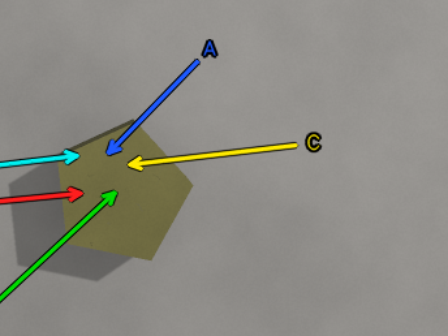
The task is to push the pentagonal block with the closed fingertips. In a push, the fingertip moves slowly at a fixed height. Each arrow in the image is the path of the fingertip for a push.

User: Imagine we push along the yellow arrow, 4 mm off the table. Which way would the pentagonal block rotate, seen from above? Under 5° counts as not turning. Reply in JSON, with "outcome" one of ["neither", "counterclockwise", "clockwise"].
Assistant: {"outcome": "counterclockwise"}
